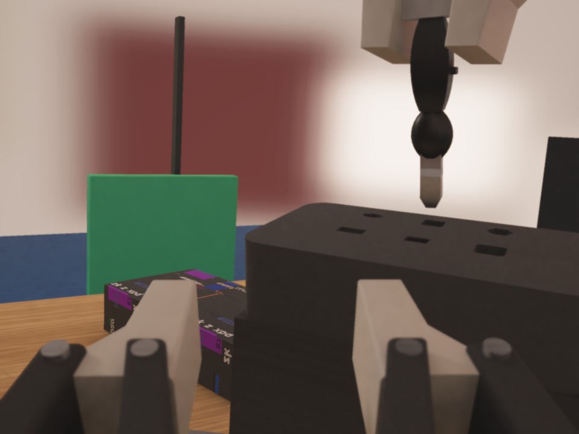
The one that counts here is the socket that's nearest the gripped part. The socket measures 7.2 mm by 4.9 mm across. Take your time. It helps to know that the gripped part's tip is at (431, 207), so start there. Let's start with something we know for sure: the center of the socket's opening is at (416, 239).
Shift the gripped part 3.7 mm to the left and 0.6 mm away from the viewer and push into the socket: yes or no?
No. Tilt the gripped part's rear end 3° to the right, pivoting on its leading end. Roll it 3° clockwise, as seen from its rear end. Then make that move, and push it straight in.
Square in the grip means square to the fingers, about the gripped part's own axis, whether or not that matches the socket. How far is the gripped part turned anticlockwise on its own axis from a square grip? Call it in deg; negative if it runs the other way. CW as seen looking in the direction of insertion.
14
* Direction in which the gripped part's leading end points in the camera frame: [0.05, 0.97, 0.23]
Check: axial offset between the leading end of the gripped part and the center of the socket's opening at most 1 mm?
No
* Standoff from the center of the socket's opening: 11.1 mm
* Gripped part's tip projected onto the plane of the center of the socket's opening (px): (428, 241)
